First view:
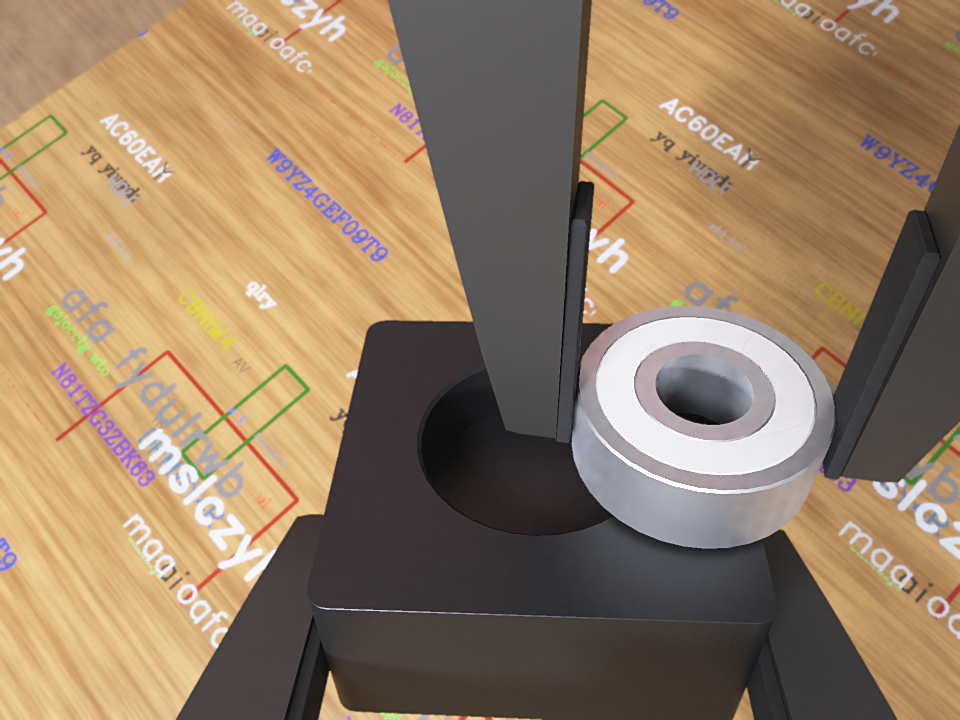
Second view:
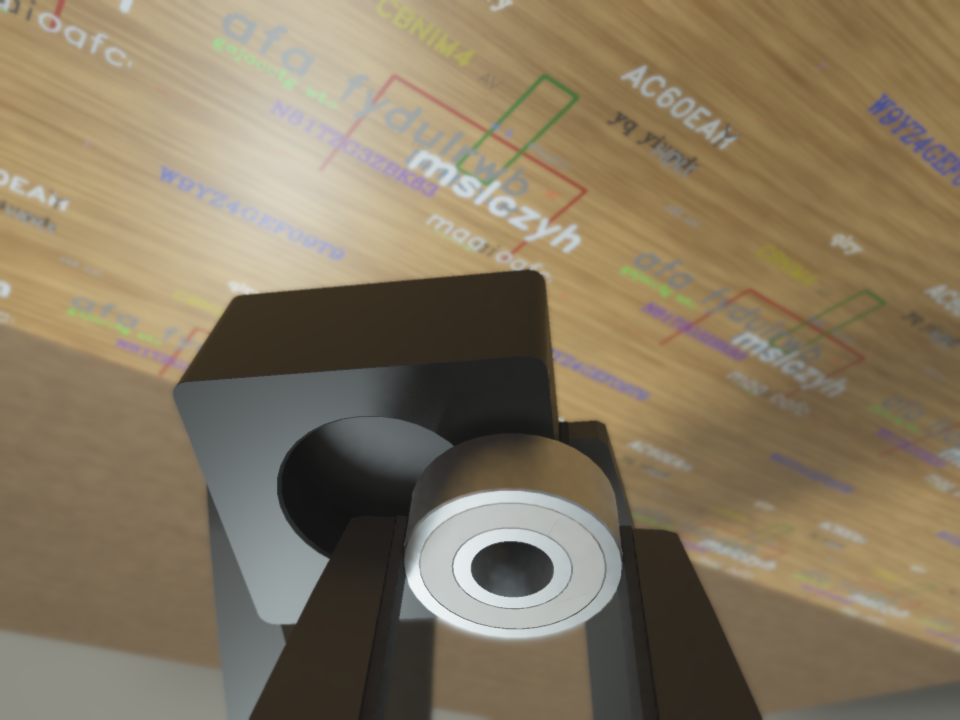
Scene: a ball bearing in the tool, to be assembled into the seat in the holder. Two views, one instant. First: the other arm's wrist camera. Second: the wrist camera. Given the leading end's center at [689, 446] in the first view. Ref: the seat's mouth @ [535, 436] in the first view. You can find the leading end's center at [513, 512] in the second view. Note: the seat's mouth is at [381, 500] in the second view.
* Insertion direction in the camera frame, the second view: [0.06, -0.54, 0.84]
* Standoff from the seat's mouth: 0.2 cm
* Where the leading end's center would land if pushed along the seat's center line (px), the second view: [513, 505]
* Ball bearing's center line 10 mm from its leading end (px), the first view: [701, 398]
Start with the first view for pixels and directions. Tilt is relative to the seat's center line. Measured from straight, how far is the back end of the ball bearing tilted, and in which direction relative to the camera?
2°, toward the camera
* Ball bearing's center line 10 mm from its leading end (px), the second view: [512, 559]
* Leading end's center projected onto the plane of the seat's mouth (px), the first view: [688, 454]
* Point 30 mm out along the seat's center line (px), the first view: [540, 269]
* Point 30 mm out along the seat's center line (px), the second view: [346, 653]
